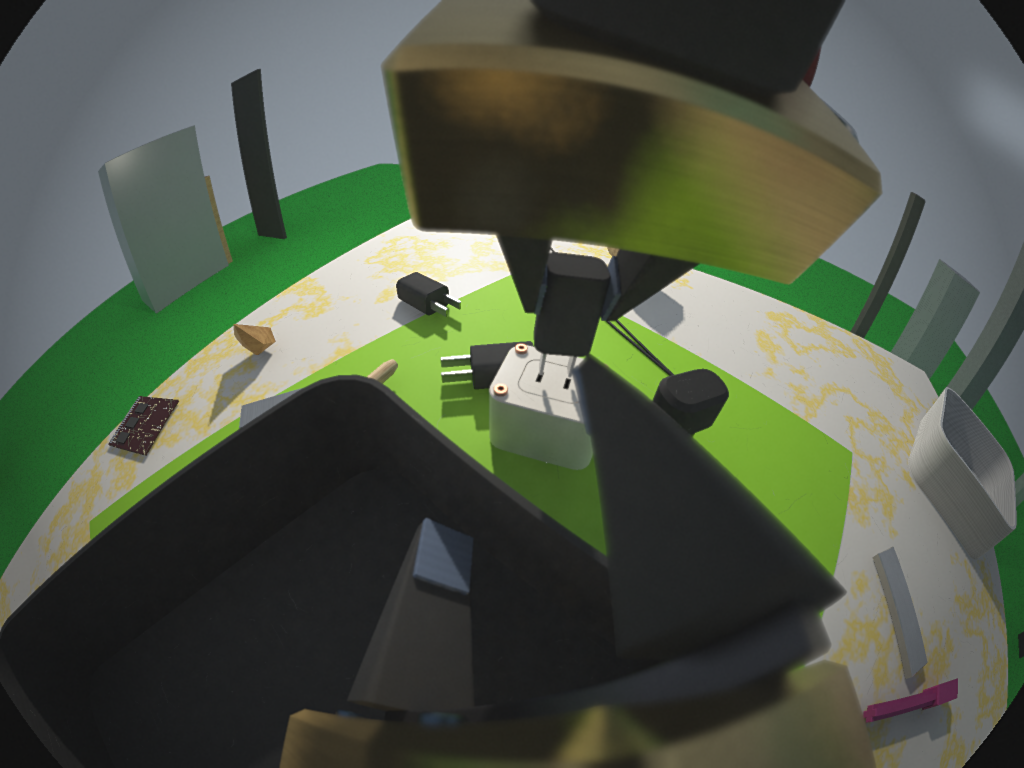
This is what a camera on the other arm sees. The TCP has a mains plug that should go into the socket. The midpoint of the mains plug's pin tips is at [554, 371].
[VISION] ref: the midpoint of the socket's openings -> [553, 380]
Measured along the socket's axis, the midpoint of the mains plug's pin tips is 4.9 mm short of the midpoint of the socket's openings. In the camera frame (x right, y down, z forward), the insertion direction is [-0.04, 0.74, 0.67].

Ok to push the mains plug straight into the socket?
No. Tilt the mains plug's top 3° left and 3° to the far side, pivoting on its tip. Turn it 17° clockwise, as seen from its top. Then guide it straight in.

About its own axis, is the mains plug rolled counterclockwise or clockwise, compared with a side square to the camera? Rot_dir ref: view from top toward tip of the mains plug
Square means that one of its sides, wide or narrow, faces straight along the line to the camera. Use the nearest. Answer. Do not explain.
Counterclockwise

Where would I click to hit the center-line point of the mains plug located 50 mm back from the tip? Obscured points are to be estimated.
[576, 272]

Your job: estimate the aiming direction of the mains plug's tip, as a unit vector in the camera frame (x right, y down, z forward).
[-0.08, 0.70, 0.71]

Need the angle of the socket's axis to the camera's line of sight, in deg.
47°

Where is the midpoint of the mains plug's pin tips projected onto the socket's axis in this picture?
[554, 372]

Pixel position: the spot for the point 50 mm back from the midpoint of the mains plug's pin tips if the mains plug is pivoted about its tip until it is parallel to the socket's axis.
[569, 268]

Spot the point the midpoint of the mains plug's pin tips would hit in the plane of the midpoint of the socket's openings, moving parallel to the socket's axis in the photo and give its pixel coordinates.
[553, 379]
